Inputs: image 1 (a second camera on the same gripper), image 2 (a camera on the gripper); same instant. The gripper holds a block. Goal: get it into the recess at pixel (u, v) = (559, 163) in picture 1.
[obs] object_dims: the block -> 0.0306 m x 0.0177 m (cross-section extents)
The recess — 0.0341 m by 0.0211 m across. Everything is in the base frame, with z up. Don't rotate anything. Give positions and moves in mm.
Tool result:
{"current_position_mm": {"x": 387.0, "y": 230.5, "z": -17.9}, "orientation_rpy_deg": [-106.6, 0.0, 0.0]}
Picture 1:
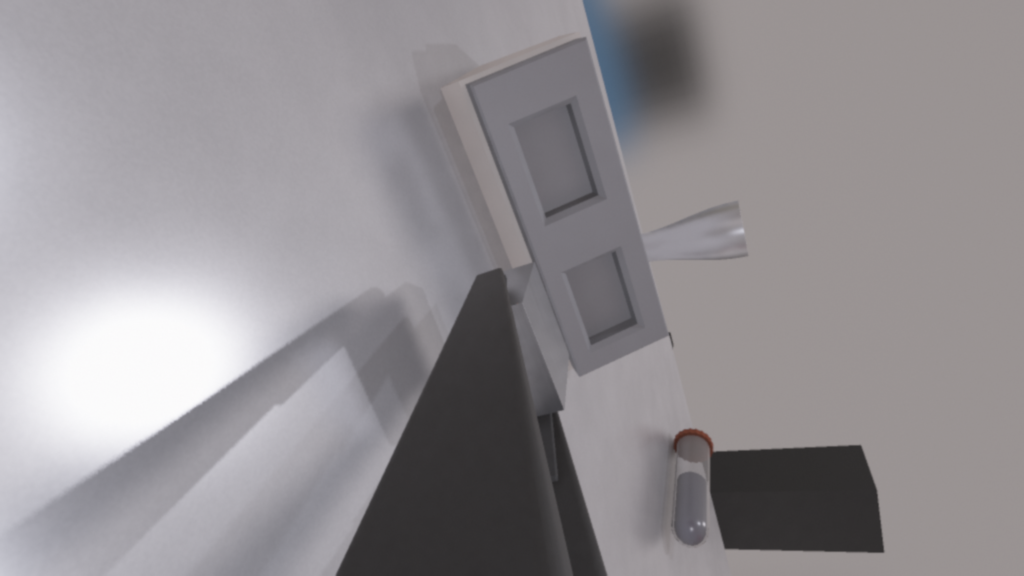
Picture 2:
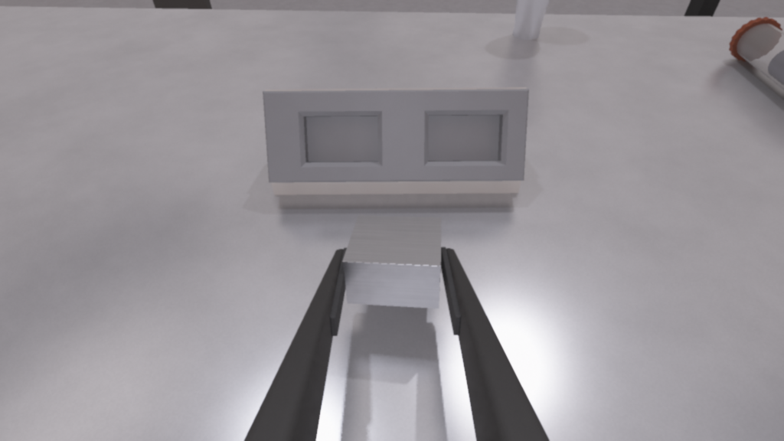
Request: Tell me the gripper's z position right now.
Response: -17.9
